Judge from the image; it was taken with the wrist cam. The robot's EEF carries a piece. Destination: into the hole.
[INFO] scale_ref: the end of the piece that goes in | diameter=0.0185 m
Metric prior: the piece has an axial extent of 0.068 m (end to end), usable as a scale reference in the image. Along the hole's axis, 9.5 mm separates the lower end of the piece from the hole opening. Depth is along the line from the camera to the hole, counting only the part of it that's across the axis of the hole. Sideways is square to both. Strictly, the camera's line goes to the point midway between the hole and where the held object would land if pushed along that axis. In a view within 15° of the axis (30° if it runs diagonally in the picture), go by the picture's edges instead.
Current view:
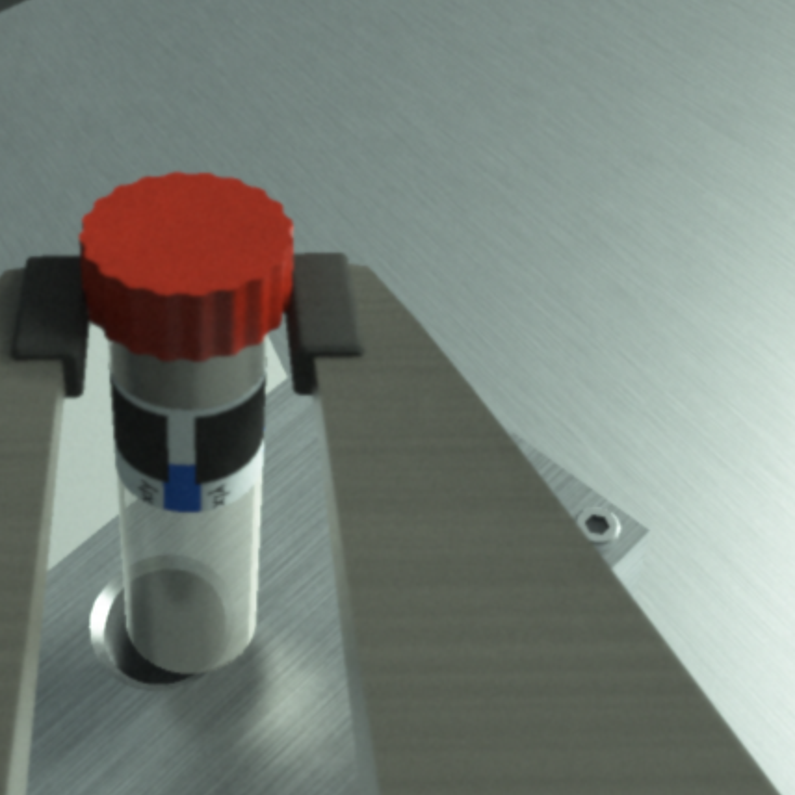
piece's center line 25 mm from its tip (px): (189, 503)
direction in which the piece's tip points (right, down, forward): [0.00, 0.78, 0.63]
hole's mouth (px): (162, 620)
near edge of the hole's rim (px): (183, 674)
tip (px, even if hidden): (190, 621)

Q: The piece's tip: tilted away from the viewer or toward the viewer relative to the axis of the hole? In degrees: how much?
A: 6.5 degrees toward

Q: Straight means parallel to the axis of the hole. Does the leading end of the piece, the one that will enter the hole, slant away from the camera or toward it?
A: toward

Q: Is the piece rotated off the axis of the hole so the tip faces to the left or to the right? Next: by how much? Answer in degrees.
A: 12.2 degrees left

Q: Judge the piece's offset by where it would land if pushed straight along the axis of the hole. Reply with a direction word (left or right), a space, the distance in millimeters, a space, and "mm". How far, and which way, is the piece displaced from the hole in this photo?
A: right 3.8 mm

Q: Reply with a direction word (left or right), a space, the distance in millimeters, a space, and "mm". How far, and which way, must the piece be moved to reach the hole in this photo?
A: left 3.8 mm

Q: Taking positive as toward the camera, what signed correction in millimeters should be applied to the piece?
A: -7.2 mm

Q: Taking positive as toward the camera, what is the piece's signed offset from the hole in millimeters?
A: +7.2 mm
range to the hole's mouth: 18.8 cm
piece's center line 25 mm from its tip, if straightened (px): (157, 533)
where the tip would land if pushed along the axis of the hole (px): (201, 650)
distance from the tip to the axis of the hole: 8.2 mm
